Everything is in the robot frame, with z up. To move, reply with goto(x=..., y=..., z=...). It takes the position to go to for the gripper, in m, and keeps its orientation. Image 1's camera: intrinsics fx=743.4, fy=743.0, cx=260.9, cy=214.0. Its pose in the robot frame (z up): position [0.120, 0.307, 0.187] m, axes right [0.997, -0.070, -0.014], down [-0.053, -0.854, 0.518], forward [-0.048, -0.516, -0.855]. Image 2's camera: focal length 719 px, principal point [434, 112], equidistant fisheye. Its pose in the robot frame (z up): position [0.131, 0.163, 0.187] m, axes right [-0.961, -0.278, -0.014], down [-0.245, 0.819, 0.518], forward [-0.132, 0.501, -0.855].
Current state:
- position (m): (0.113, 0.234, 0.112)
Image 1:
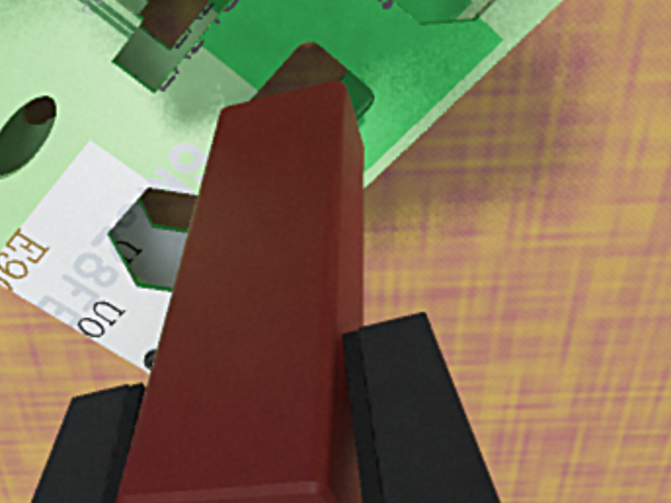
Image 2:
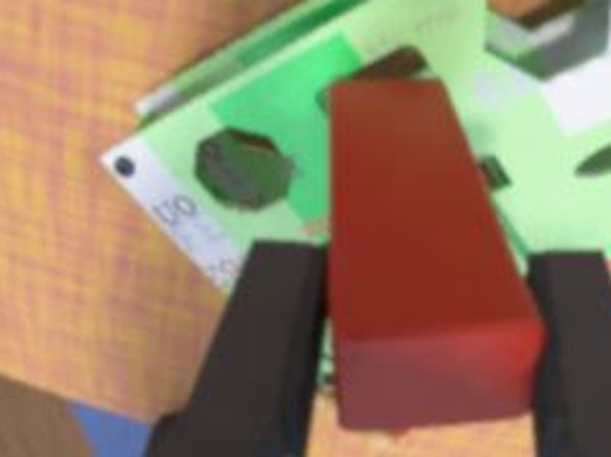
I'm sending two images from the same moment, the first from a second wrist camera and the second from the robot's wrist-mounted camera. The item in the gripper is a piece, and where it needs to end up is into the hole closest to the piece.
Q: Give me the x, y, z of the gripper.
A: (0.113, 0.234, 0.112)

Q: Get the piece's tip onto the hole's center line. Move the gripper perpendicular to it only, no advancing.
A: goto(x=0.114, y=0.234, z=0.112)

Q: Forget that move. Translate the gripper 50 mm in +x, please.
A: goto(x=0.163, y=0.234, z=0.112)
